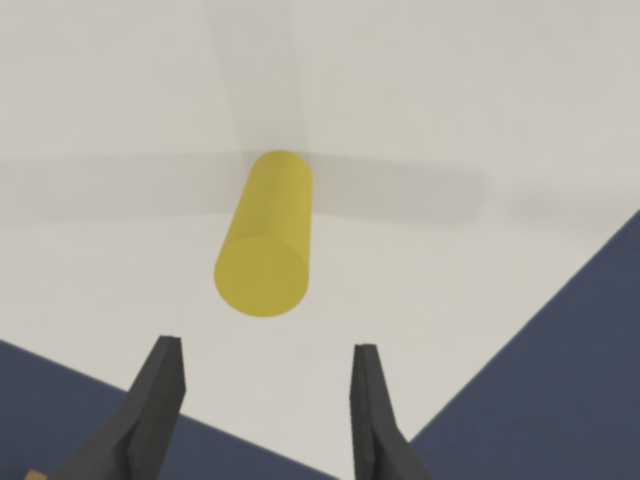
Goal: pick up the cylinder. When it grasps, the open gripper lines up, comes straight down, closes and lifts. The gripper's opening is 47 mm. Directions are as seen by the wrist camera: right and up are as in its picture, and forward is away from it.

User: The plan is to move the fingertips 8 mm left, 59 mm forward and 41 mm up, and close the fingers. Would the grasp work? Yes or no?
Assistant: Yes

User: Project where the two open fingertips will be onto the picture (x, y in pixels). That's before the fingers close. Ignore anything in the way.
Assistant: (204, 223) and (322, 228)

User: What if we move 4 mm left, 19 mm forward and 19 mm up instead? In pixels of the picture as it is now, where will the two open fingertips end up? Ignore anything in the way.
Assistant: (187, 289) and (334, 295)

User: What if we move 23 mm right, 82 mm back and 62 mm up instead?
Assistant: (192, 7) and (595, 29)

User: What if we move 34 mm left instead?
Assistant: (64, 364) and (232, 370)
